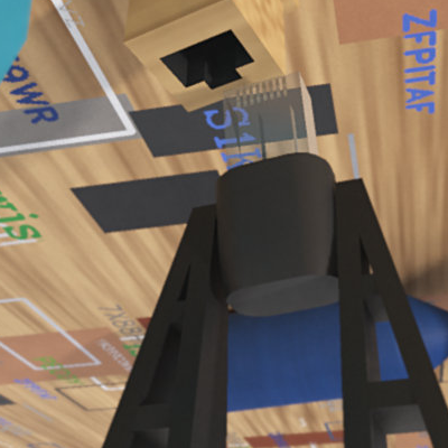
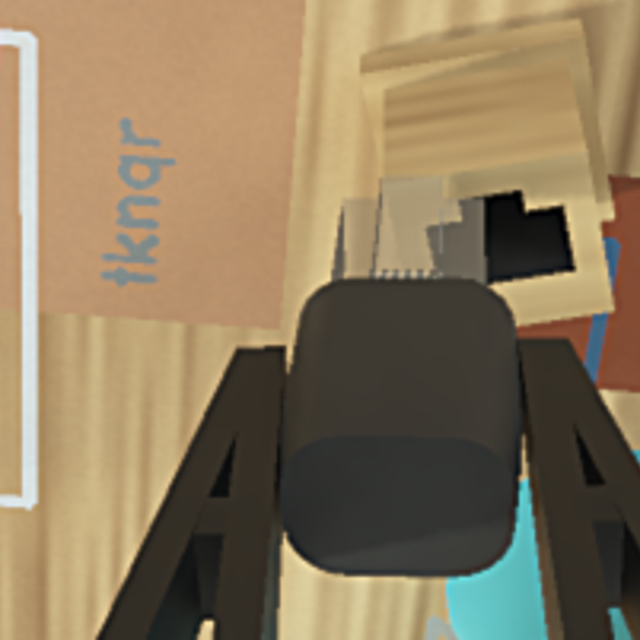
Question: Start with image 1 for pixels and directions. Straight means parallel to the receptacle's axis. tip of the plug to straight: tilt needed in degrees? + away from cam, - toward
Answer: +3°
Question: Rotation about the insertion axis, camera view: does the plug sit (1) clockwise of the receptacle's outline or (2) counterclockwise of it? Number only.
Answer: 1
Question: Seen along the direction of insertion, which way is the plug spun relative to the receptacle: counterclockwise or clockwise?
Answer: It's spun clockwise.
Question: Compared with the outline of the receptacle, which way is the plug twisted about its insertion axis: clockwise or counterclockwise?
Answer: It's twisted clockwise.
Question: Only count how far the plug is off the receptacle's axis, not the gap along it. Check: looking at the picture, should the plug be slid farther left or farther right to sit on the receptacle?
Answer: Farther left
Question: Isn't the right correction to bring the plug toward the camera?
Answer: Yes
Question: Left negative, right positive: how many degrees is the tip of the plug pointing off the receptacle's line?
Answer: -4°
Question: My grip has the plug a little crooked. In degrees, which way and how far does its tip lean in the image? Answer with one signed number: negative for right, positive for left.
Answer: 4°
